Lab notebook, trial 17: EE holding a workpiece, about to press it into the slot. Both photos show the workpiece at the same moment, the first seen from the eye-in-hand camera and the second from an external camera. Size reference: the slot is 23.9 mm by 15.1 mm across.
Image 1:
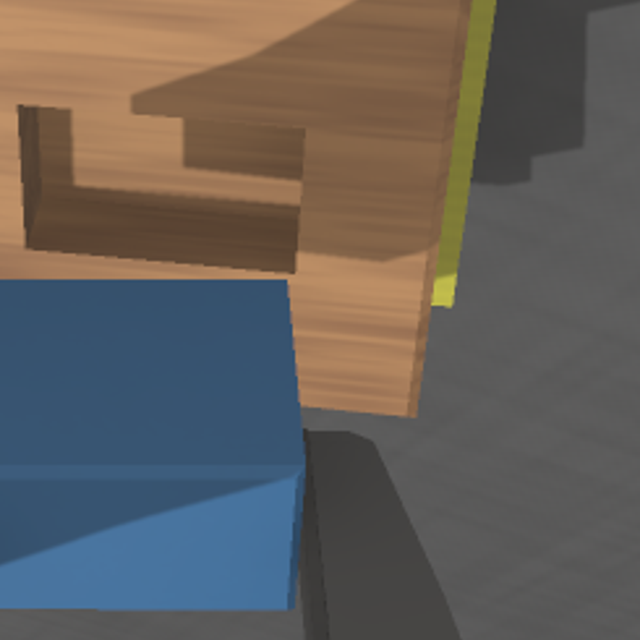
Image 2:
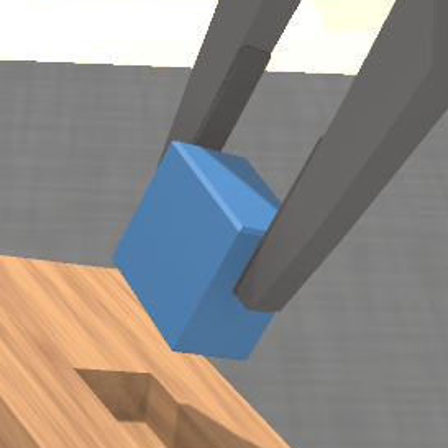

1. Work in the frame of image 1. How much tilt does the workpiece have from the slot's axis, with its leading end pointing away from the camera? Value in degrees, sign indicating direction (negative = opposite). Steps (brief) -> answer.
If it were straight, the workpiece would be seen about 42° from end-on
It's seen about 38° from end-on
Its back end leans 42 - 38 = 4° nearer to the camera, so its leading end points further from the camera
=> 4
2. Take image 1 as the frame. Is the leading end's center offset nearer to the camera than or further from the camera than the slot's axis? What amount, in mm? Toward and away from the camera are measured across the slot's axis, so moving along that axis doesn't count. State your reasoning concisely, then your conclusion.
Image 1: leading end at [137, 346], slot at [159, 191]
Image 2: leading end at [176, 311], slot at [146, 409]
Let g be the gap along the axis, d the offset away from image 1's camera, and s the offset to the right in image 1
s ≈ 1.2 mm
In image 1 it looks 12.2 mm out along the axis: 0.6 g + 0.8 d = 12.2
In image 2 it looks 15.6 mm out along the axis: 0.91 g - 0.19 d - 0.37 s = 15.6
Solving: g = 18.0 mm, d = 1.8 mm
=> Further, 1.8 mm
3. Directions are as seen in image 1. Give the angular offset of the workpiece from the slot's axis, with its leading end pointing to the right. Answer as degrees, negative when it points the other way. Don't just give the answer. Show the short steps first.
Leading end at [137, 346]
20 mm back along its center line: [137, 521]
If it were straight, that would be at [94, 529]
The difference has a component of 39.8 px to the right
At about 14.09 px/mm, that's 39.8 / 14.09 = 2.8 mm
Its back end leans asin(2.8 / 20) = 8° that way, so its leading end points to the left
=> -8
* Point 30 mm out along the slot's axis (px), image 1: [100, 432]
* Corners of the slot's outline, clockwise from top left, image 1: [17, 104], [305, 128], [295, 274], [25, 249]
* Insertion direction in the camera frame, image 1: [0.16, -0.69, 0.71]
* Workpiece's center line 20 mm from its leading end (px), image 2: [236, 204]
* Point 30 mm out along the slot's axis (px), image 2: [210, 240]
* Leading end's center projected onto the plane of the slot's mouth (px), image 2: [139, 411]
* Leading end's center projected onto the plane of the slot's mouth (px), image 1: [169, 209]
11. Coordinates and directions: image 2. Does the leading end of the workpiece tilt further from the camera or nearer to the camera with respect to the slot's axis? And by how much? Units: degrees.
Further, 5 degrees
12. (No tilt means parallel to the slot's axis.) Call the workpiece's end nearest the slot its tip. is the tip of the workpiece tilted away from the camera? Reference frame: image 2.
yes
